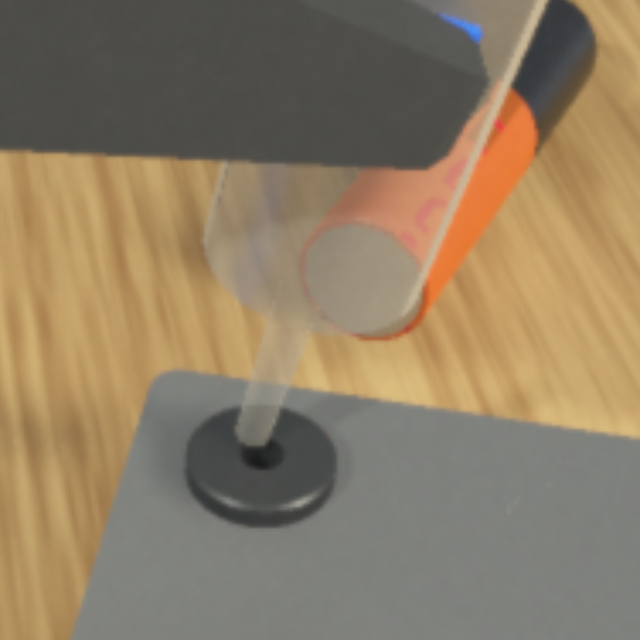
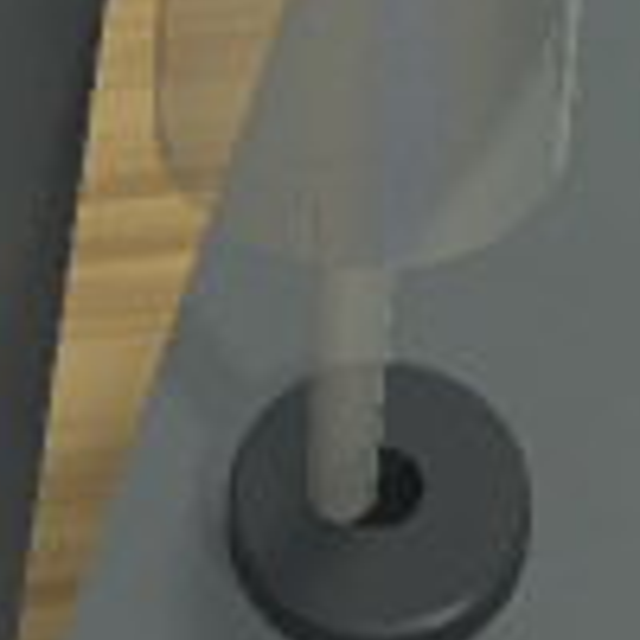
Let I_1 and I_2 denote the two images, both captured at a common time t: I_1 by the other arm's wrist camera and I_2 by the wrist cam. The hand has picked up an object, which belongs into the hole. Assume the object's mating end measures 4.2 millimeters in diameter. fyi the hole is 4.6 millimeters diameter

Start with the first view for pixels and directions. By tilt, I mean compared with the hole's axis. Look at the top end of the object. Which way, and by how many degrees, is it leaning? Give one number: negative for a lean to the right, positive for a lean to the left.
-9°
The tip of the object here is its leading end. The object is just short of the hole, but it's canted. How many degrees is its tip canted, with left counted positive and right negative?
+9°
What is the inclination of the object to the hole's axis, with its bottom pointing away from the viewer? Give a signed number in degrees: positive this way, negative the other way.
1
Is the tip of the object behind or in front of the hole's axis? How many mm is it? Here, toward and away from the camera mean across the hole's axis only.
1.7 mm behind
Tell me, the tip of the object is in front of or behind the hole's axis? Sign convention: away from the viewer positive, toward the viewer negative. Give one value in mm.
1.7
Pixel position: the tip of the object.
[251, 434]
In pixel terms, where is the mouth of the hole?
[261, 453]
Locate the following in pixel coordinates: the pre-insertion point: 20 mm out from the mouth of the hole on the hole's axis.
[281, 291]
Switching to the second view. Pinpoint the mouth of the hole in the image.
[379, 487]
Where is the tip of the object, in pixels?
[341, 493]
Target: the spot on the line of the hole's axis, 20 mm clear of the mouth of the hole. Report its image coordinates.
[378, 208]
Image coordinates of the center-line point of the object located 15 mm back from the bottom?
[353, 248]
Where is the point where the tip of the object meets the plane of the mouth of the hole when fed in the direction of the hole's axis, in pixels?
[341, 504]
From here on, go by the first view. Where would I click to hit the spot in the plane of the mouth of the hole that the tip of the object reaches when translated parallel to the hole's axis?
[251, 440]
